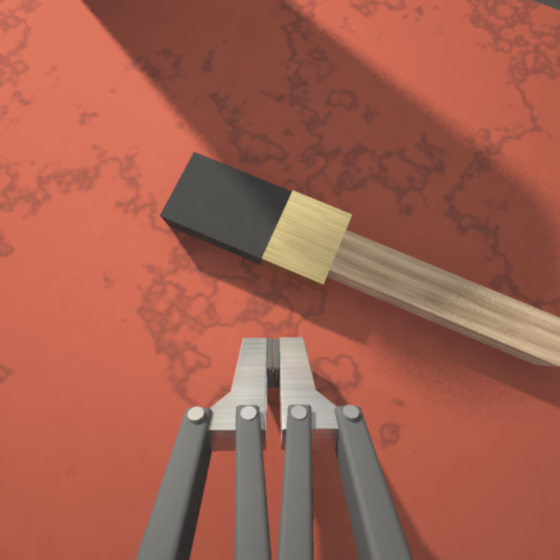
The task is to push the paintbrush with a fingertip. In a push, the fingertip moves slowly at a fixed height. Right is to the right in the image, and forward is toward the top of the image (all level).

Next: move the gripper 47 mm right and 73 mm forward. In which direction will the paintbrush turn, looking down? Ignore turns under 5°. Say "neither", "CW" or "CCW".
CW

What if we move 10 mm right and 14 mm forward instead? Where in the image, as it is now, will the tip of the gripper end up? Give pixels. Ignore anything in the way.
(299, 312)

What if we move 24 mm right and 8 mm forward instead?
(334, 328)

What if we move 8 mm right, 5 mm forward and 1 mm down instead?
(292, 335)
